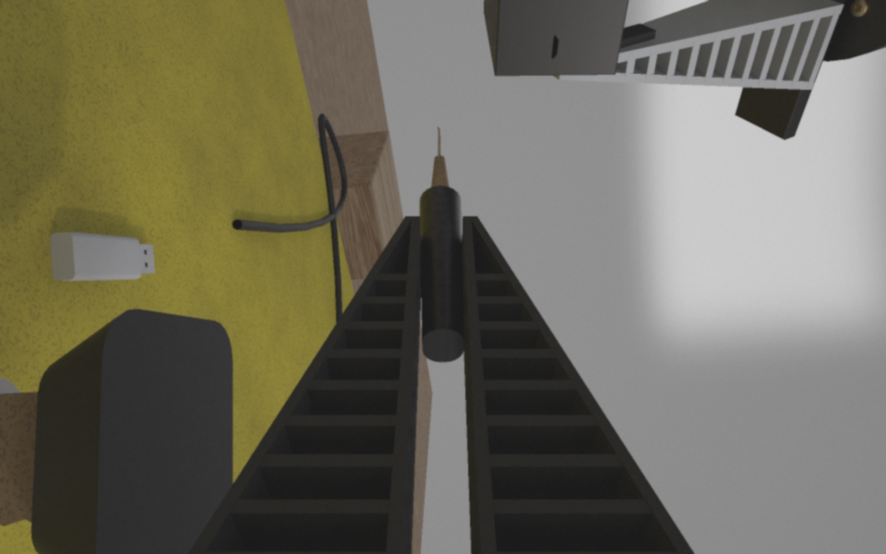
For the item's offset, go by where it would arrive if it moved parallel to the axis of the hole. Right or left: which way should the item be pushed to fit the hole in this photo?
It should be pushed to the right.
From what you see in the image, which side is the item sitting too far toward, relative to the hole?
The left
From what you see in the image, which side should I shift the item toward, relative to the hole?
The right
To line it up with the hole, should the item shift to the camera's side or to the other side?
the camera's side
